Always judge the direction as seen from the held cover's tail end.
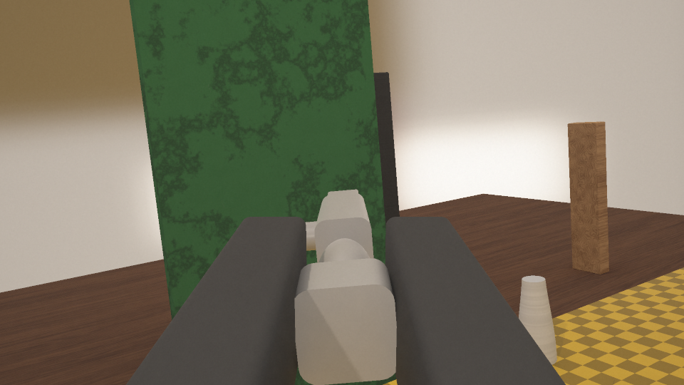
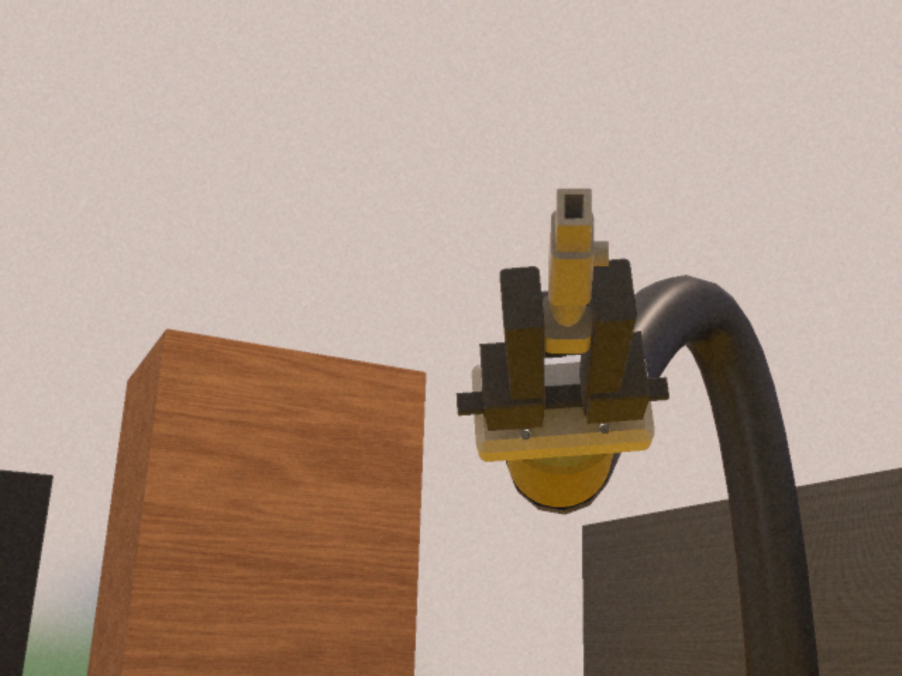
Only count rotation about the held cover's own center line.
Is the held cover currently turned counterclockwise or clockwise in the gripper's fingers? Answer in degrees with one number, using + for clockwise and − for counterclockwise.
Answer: -5
